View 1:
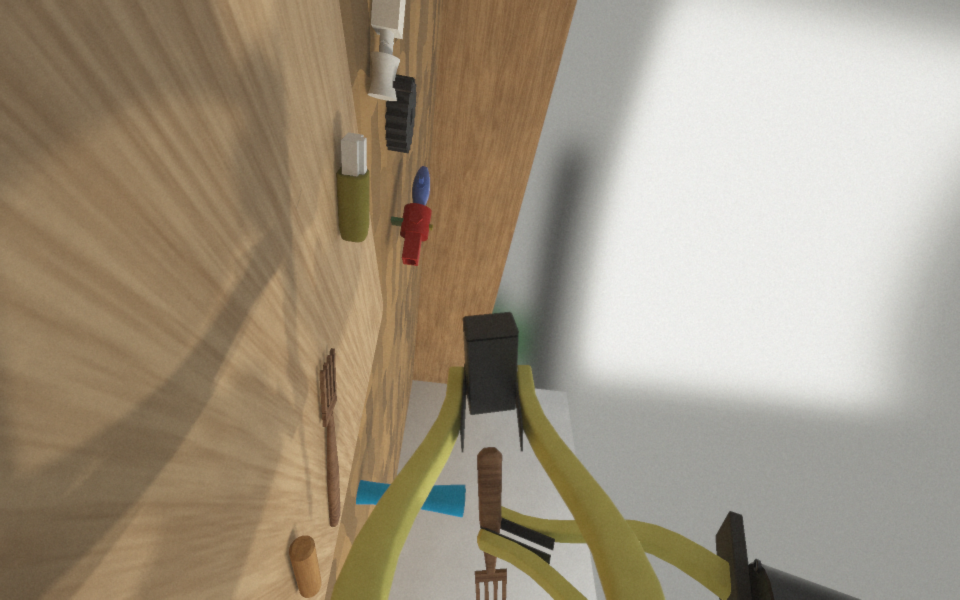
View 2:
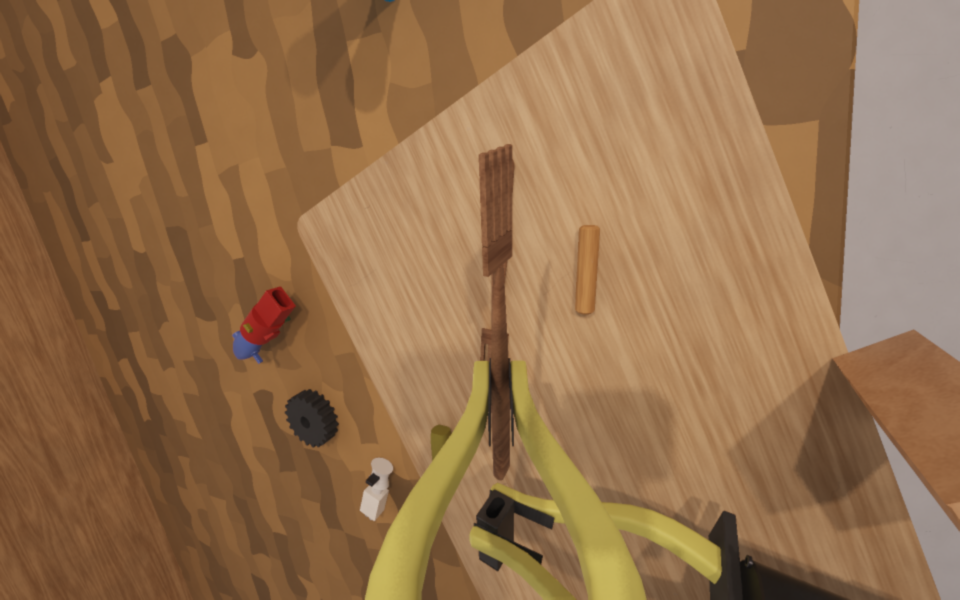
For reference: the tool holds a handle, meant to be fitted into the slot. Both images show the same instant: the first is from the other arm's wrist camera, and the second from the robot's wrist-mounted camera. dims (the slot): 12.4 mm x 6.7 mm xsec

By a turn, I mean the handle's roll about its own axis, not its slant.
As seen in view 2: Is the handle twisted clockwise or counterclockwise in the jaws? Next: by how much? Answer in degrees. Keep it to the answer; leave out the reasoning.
clockwise, 27°
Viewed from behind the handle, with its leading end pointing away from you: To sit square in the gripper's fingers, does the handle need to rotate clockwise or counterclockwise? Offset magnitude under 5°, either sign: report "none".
counterclockwise
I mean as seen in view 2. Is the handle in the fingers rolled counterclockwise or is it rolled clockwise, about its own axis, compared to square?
clockwise
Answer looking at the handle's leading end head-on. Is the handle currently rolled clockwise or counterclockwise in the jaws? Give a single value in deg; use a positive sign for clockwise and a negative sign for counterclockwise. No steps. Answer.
-27
